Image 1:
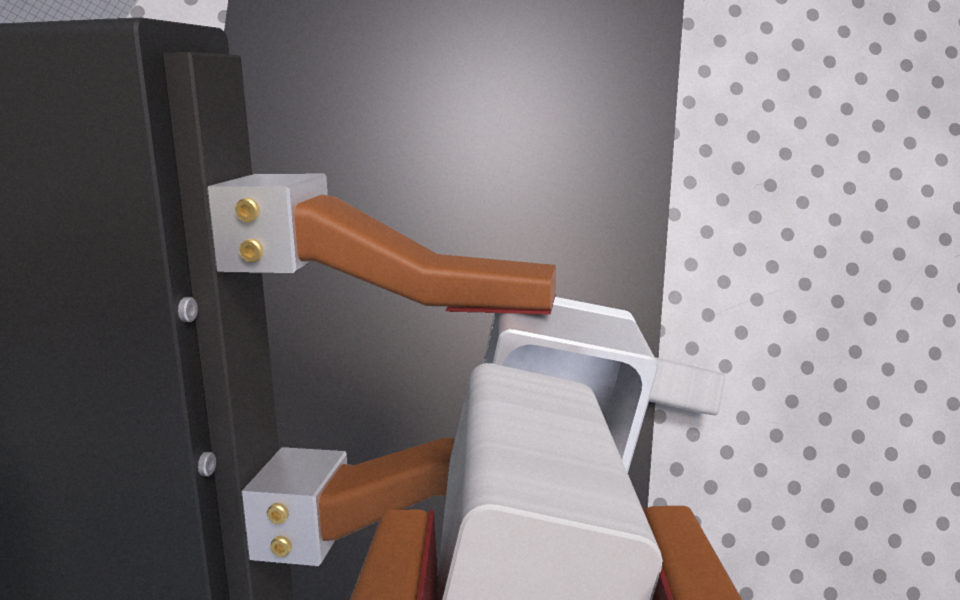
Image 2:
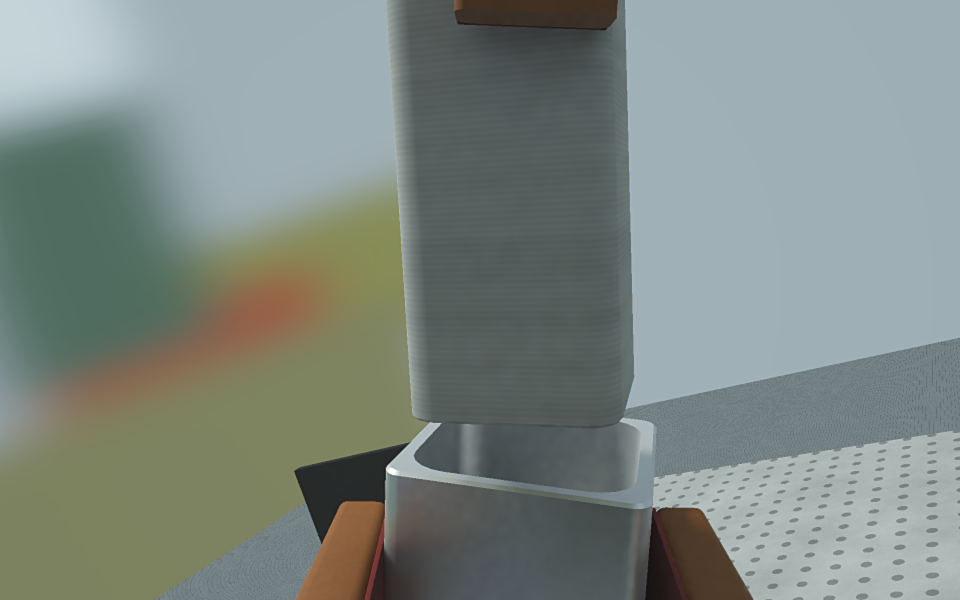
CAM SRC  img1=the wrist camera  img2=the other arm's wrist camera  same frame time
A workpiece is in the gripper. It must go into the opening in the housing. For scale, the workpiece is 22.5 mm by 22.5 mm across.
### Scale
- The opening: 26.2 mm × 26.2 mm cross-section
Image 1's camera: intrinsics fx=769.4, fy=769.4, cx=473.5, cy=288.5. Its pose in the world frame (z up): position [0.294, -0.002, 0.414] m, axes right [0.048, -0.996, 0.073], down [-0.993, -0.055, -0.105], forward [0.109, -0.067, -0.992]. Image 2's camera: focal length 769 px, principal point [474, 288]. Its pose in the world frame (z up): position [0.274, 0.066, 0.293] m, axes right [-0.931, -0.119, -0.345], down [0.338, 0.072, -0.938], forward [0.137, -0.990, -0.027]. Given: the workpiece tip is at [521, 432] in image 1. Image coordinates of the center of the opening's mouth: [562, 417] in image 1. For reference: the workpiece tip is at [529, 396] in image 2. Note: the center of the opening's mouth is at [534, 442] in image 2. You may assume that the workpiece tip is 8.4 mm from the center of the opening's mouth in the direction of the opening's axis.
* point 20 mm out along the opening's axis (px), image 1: [573, 472]
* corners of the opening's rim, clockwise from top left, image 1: [508, 339], [648, 366], [613, 490], [480, 465]
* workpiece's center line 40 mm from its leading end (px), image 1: [536, 552]
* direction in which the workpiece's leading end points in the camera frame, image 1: [0.01, -0.20, 0.98]
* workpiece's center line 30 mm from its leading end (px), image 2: [518, 130]
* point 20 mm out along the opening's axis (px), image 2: [542, 286]
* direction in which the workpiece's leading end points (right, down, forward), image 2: [0.05, 0.99, 0.13]
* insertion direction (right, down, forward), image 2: [-0.04, 0.99, 0.15]
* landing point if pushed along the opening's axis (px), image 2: [526, 465]
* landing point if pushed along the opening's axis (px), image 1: [520, 411]
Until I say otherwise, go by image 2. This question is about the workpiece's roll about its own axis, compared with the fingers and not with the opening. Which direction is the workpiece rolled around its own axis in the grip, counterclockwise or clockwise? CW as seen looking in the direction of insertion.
clockwise
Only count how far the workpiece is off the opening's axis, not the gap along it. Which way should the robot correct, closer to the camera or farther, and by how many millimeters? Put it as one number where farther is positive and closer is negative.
+8.1 mm
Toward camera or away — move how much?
8.1 mm away from the camera.
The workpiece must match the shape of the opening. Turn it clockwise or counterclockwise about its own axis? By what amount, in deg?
counterclockwise, 1°
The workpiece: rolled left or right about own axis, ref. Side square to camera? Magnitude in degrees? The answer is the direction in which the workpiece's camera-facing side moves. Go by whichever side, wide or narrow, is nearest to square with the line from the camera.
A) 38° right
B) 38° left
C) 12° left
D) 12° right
C
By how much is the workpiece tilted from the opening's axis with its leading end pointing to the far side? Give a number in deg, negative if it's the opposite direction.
0
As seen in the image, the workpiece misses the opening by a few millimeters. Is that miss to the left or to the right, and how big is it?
To the left, 0.8 mm
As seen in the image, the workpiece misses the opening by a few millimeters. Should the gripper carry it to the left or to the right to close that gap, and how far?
To the right, 0.8 mm
